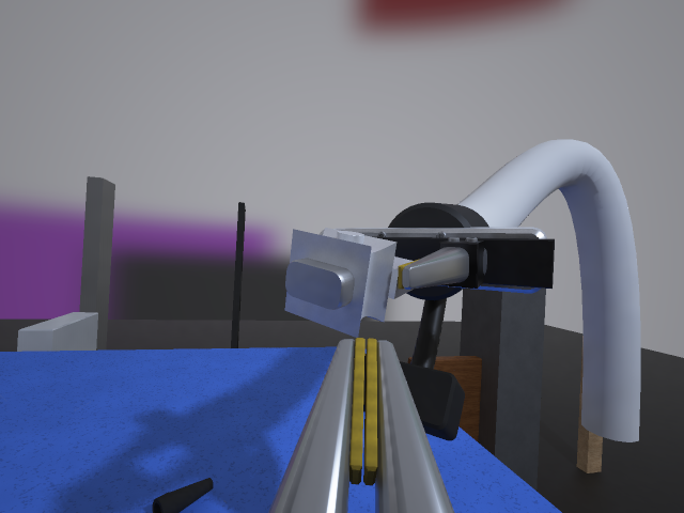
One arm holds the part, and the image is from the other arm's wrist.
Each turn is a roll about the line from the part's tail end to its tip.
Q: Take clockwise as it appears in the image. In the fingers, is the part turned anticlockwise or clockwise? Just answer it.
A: clockwise
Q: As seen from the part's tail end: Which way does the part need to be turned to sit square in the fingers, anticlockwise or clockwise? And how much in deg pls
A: clockwise, 9.9°
